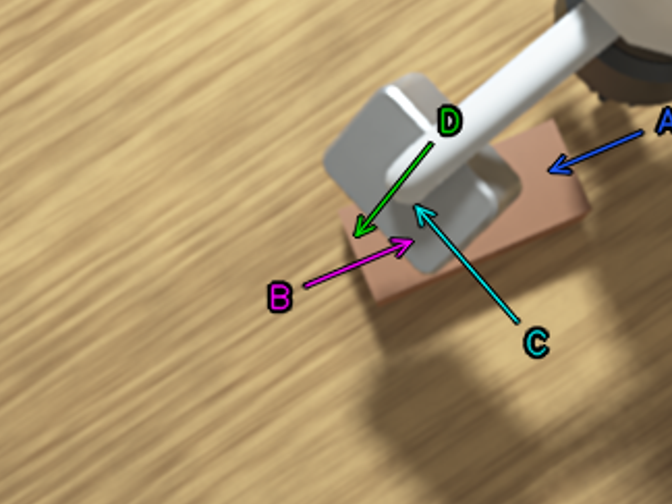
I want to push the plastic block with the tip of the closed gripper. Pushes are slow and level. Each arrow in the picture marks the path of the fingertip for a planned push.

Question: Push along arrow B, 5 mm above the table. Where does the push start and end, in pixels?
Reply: From (305, 285) to (410, 241)

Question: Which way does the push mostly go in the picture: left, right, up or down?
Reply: right

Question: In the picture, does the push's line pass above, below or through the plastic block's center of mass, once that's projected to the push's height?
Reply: Through it

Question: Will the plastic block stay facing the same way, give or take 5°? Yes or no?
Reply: Yes
